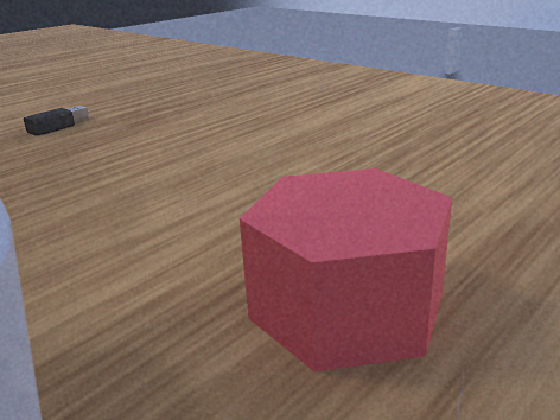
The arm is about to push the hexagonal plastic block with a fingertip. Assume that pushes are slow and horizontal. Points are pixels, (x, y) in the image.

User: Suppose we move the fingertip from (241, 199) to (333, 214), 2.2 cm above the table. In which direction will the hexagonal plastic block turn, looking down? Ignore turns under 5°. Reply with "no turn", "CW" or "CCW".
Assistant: CW
